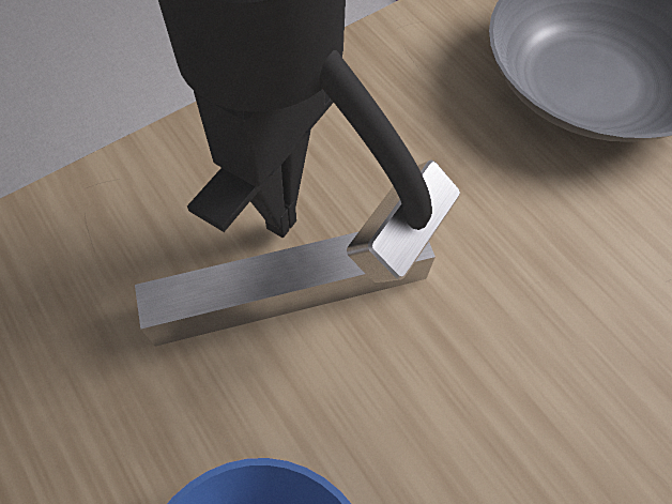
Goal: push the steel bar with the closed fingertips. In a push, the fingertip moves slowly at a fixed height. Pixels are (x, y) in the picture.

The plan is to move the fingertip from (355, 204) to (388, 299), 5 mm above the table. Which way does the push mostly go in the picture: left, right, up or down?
down

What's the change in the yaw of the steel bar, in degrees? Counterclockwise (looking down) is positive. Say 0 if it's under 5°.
-28
